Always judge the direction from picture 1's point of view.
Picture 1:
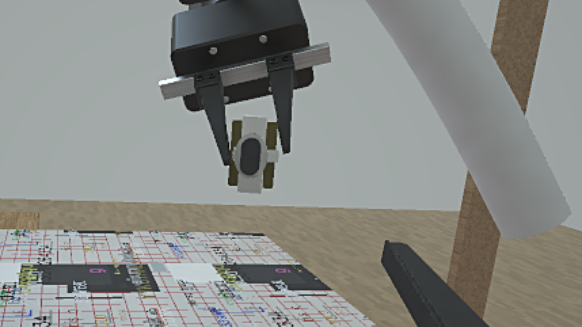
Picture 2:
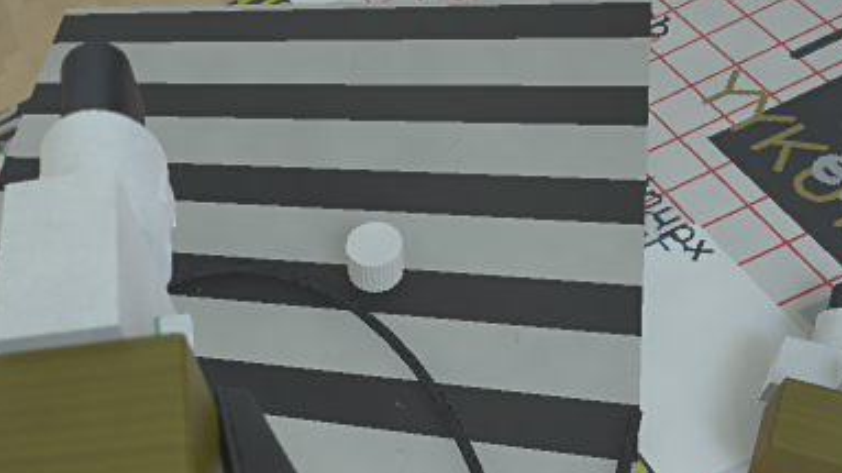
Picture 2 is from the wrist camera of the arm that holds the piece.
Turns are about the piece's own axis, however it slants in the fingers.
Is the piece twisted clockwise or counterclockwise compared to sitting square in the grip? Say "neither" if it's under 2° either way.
Clockwise
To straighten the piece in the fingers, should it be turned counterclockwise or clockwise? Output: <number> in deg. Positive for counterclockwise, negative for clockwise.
16
